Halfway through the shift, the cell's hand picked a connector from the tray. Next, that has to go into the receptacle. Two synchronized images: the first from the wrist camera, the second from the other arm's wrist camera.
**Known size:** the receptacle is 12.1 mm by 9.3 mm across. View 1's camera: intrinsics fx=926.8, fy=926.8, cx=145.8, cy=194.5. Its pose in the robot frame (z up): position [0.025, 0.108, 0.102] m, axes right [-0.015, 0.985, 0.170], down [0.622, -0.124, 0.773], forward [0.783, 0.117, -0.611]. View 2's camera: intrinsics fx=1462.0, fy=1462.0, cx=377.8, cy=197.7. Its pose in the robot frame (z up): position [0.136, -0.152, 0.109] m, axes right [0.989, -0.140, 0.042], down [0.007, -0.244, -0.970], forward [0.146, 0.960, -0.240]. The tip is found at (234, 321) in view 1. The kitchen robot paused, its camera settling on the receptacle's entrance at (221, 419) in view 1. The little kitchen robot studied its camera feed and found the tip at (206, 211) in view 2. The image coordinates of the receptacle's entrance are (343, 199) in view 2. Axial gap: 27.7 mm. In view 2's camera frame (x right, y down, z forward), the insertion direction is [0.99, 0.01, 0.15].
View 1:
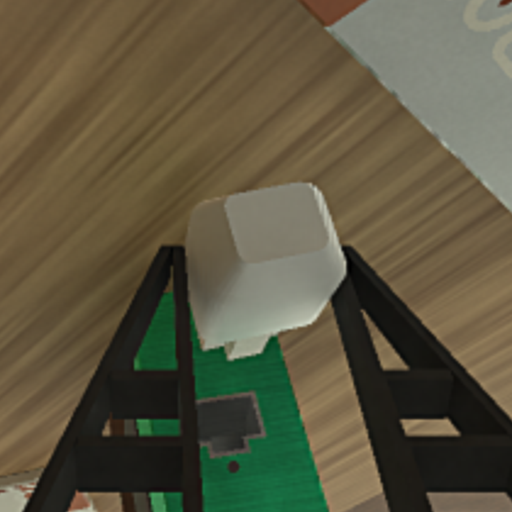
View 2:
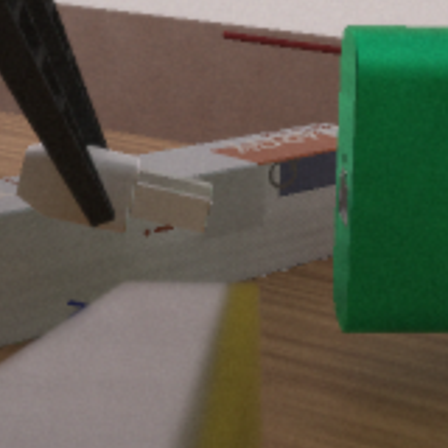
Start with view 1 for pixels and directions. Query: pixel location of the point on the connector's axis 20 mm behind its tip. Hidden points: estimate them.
(254, 274)

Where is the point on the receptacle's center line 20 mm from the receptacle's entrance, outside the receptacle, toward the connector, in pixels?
(232, 363)

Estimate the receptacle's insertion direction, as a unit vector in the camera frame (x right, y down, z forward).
[-0.01, 0.62, 0.78]

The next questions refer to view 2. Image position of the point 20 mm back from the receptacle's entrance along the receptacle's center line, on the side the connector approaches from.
(244, 199)

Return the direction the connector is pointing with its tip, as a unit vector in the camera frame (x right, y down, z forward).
[0.95, 0.22, 0.21]

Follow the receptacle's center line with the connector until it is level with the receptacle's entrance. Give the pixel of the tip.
(342, 212)

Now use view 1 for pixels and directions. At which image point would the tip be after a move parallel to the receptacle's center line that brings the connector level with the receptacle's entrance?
(219, 404)

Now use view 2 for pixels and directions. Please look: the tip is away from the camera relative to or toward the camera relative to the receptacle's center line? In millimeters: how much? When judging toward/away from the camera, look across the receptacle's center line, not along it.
1 mm away

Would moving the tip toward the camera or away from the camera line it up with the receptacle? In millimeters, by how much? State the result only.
1 mm toward

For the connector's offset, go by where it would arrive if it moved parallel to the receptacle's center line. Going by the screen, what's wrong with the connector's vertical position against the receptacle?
It's low

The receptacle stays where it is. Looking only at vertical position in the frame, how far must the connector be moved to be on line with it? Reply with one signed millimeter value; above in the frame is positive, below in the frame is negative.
+3 mm

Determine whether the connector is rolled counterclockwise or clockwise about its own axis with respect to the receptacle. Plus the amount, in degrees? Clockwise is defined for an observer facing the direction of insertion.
4° counterclockwise

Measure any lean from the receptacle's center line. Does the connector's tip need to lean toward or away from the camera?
It needs to lean toward the camera.

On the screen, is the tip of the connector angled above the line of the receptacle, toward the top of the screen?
No

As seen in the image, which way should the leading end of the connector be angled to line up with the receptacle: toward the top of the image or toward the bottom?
top

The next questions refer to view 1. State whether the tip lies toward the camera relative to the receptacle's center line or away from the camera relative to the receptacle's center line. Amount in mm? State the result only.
3 mm away
